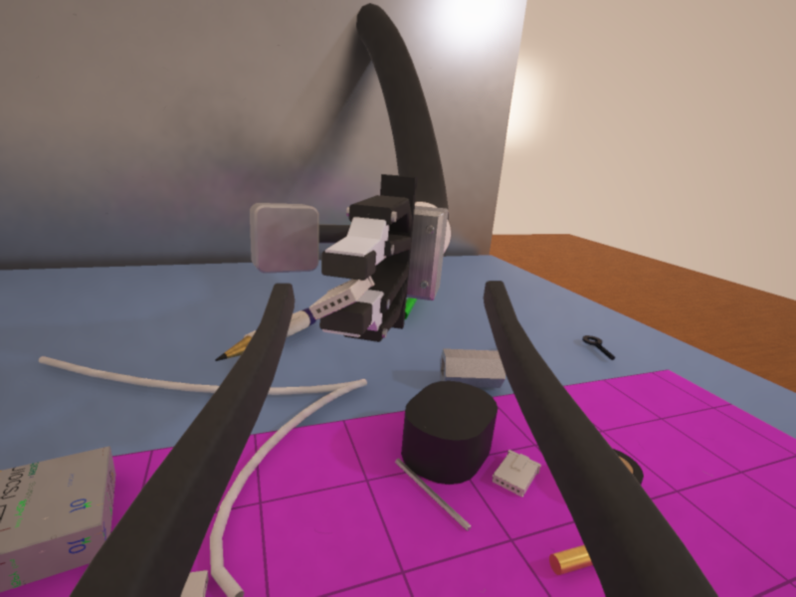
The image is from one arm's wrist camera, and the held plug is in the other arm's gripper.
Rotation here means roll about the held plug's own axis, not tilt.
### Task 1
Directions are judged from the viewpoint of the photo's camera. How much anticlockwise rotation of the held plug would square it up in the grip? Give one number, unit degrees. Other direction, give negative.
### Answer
-32
